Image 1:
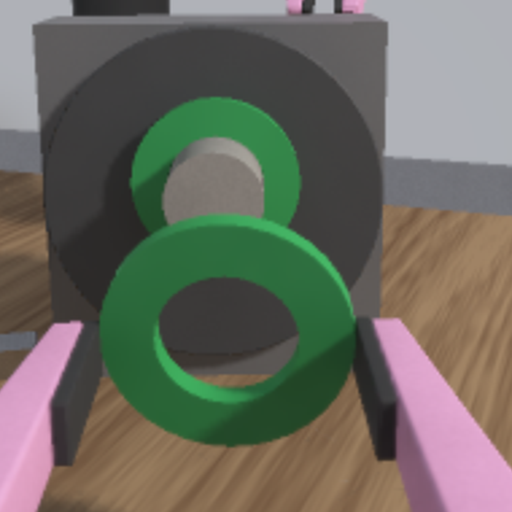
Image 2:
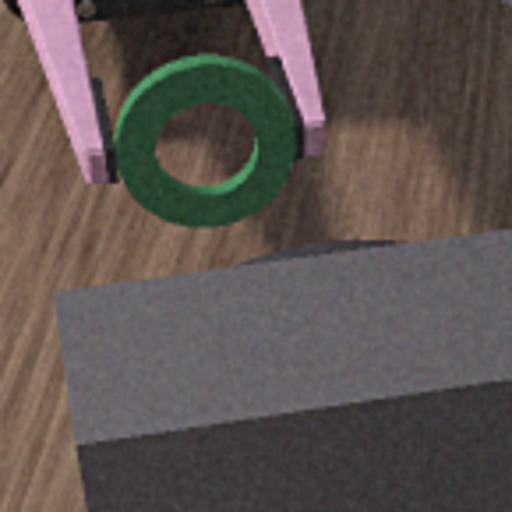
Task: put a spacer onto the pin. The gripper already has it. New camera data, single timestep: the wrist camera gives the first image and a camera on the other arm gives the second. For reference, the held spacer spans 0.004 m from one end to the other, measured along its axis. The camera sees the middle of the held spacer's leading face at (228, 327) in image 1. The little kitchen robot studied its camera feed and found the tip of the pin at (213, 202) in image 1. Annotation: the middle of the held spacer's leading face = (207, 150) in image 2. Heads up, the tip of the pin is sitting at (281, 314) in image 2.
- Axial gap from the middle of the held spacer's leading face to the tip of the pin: 0.0546 m
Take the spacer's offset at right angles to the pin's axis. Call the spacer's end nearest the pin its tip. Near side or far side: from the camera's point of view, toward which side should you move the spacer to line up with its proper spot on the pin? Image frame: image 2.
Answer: Near side
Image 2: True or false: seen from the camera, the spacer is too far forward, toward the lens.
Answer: False
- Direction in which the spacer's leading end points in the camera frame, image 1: [0.04, -0.38, 0.92]
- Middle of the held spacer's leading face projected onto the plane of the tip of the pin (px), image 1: (232, 224)
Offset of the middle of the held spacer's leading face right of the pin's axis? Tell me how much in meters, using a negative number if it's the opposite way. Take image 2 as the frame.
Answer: -0.0048
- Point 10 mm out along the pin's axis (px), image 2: (270, 276)
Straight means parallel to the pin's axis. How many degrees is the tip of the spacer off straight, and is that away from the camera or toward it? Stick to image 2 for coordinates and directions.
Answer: 9°, toward the camera
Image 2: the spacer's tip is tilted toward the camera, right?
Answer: yes
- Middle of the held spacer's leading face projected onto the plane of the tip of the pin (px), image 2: (260, 336)
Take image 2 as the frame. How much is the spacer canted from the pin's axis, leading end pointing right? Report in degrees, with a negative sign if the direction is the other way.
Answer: -2
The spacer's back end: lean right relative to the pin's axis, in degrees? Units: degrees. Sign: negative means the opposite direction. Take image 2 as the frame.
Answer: 2
